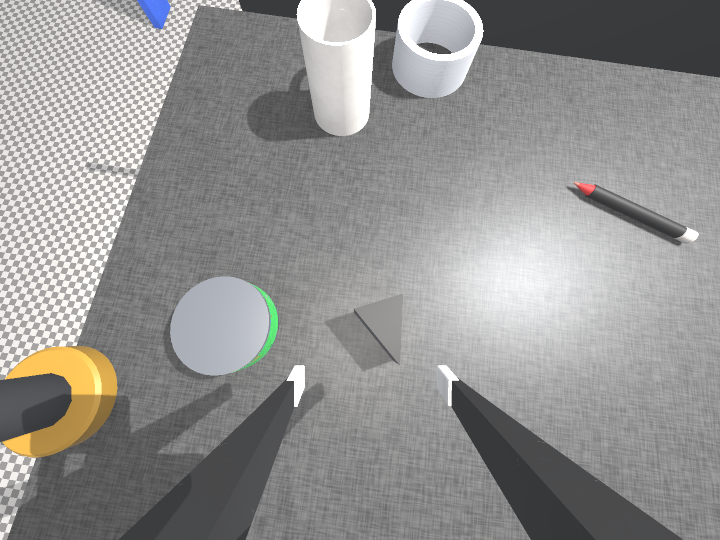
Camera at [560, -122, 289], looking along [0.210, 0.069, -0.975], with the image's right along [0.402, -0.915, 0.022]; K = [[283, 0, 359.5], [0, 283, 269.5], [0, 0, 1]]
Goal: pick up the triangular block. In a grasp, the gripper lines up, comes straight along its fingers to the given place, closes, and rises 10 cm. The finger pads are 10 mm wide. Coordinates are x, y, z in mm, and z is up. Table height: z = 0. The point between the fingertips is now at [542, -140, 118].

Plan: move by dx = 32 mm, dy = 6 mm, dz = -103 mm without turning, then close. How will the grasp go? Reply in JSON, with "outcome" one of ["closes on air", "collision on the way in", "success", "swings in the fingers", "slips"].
{"outcome": "success"}
